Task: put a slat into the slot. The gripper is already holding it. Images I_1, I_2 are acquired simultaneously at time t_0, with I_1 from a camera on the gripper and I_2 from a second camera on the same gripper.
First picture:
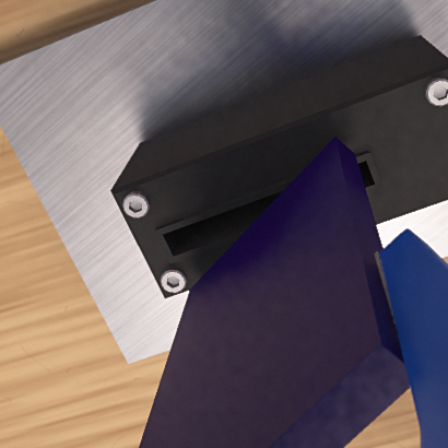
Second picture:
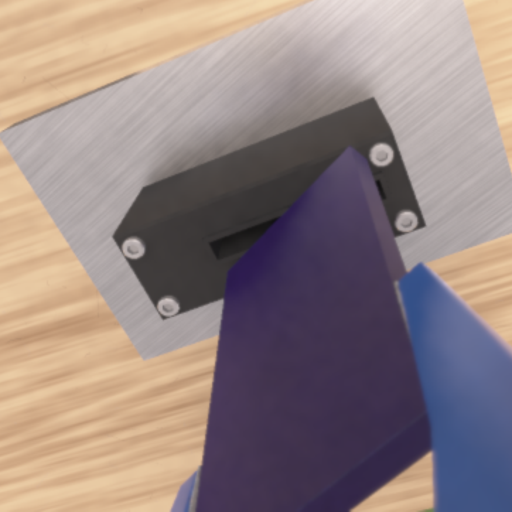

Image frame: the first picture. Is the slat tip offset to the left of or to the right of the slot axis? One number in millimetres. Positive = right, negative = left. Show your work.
Tip at (269,223), slot at (267,209)
Gap along the axis ≈ 2.6 mm
Pushed straight in, it lands at (269,218)
Its miss has a component of 3.0 px right
Scale that way ≈ 3.86 px/mm
Offset = 3.0 / 3.86 = 0.8 mm
Final answer: 0.8

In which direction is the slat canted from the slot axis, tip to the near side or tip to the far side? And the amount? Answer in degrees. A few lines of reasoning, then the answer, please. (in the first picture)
If it were straight, the slat would be seen about 26° from end-on
It's seen about 22° from end-on
Its back end leans 26 - 22 = 4° to the near side, so its tip points to the far side
Final answer: far side, 4°

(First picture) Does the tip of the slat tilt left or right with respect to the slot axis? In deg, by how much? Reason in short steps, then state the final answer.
Tip at (269,223)
50 mm back along its center line: (259,327)
If it were straight, that would be at (266,342)
The difference has a component of 7.4 px left
At about 5.45 px/mm, that's 7.4 / 5.45 = 1.4 mm
Its back end leans asin(1.4 / 50) = 2° that way, so its tip points right
Final answer: right, 2°

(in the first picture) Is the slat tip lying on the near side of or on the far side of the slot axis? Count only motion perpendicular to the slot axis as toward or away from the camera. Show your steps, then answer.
The first picture: tip at (269,223), slot at (267,209)
The second picture: tip at (293,217), slot at (296,221)
Let g be the gap along the axis, d the offset away from the first picture's camera, and s the offset to the right in the first picture
s ≈ 0.8 mm
In the first picture it looks 3.4 mm out along the axis: 0.42 g + 0.91 d = 3.4
In the second picture it looks -1.1 mm out along the axis: 0.46 g - 0.89 d - 0.03 s = -1.1
Solving: g = 2.6 mm, d = 2.5 mm
Final answer: far side

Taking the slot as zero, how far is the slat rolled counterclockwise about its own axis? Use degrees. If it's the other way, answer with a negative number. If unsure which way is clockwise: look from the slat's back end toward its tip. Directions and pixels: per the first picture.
27

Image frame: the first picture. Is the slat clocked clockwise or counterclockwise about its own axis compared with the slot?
counterclockwise
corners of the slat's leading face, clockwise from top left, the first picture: (335,136), (354,153), (208,304), (189,288)
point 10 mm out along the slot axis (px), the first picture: (266,226)
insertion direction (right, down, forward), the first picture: [0.02, -0.29, 0.96]
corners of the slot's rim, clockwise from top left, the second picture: (208,242), (379,179), (386,198), (217,260)
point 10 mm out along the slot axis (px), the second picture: (296,236)
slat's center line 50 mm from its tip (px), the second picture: (300,332)
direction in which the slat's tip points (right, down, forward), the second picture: [-0.04, -0.43, 0.90]
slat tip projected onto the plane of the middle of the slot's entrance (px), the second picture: (293,213)

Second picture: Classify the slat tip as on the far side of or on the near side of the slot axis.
near side

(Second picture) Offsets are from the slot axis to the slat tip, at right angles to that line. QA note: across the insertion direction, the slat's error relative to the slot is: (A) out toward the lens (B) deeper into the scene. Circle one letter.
A
